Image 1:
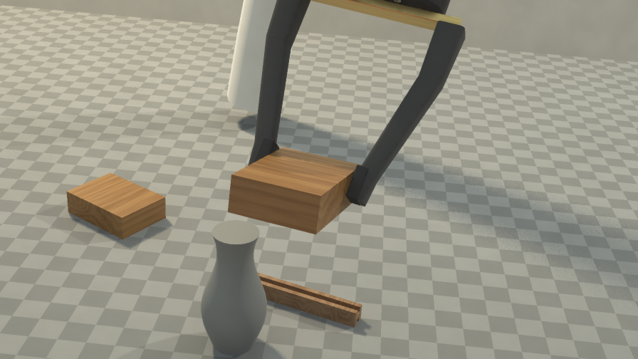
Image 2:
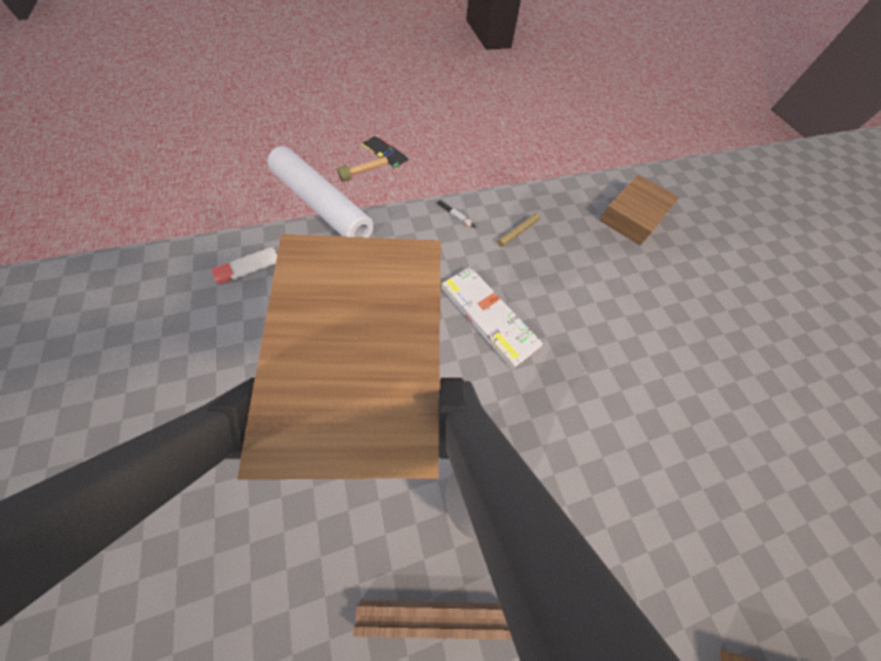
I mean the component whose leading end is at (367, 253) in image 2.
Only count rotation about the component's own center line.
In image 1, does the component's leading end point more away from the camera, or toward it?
Toward
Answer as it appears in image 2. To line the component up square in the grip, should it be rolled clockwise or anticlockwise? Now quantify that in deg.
Anticlockwise, 4.0 deg
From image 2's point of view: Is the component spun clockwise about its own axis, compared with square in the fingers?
Yes
